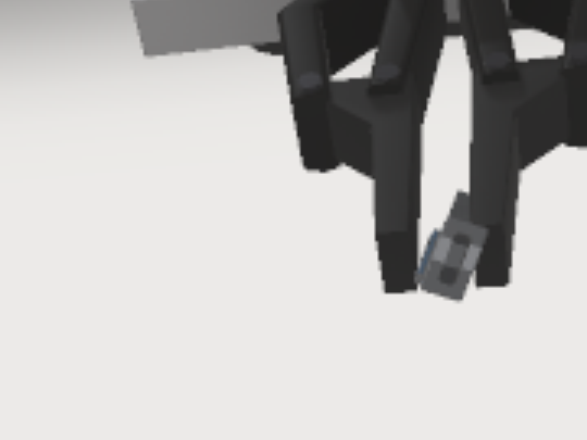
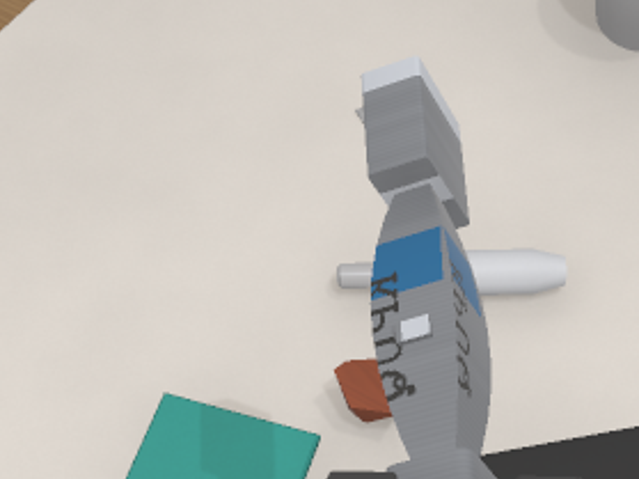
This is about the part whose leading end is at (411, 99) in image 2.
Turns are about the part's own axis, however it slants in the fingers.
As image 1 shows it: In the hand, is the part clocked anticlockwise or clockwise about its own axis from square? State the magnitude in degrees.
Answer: clockwise, 21.9 degrees
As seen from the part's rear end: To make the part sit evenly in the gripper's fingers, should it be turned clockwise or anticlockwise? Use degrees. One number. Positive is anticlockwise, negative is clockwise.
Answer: -21.9
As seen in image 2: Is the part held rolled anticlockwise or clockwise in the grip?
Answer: anticlockwise
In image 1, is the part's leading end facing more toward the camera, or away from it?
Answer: toward
